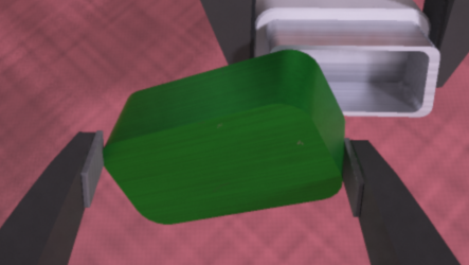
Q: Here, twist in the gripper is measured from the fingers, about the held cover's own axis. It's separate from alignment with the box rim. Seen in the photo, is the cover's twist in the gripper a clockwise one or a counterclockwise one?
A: It's a counterclockwise twist.
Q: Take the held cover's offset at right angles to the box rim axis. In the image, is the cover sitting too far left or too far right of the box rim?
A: Left
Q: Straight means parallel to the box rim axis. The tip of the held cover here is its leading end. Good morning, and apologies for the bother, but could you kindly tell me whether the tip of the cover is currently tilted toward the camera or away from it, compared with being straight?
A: Toward
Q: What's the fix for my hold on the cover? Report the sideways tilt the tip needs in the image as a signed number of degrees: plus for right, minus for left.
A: -12.8°
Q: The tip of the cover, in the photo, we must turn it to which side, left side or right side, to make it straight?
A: left
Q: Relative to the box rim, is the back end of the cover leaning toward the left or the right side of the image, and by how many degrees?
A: Toward the left side, 12.8 degrees
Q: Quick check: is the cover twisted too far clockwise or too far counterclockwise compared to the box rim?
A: counterclockwise
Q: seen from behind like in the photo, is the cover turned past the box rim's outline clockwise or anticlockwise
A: anticlockwise
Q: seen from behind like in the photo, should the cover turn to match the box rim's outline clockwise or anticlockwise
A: clockwise
